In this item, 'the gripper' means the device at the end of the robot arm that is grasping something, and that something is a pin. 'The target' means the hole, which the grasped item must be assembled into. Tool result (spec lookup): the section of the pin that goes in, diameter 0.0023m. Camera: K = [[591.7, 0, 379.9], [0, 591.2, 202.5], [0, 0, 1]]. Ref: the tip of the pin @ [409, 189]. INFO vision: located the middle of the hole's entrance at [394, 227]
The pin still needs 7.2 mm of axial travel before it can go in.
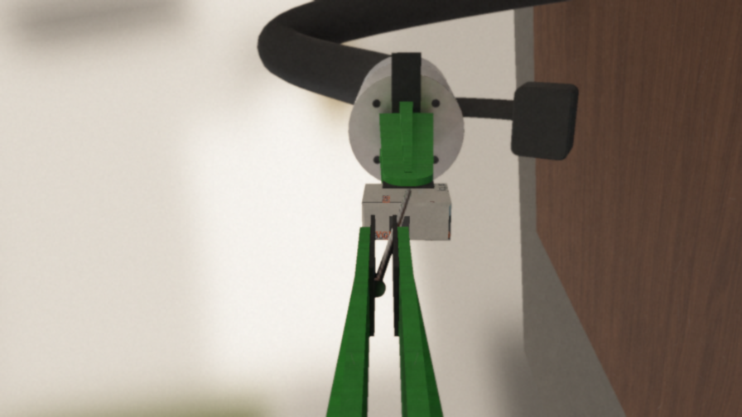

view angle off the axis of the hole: 22°
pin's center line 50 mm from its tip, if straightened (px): [412, 247]
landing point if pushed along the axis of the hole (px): [409, 182]

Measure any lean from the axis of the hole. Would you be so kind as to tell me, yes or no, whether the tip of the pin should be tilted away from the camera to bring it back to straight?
Yes

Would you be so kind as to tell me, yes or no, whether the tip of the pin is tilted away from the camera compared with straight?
No

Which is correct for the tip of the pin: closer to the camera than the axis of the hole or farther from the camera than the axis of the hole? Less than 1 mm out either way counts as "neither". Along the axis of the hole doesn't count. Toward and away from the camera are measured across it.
closer

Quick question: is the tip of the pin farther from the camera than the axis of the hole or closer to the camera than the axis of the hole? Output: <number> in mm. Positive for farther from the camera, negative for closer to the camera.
-17

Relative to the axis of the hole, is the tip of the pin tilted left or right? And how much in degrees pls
right, 8°

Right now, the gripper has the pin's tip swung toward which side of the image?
Right

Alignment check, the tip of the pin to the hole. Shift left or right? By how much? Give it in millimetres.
left, 5 mm

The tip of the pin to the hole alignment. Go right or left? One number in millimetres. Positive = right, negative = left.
-5
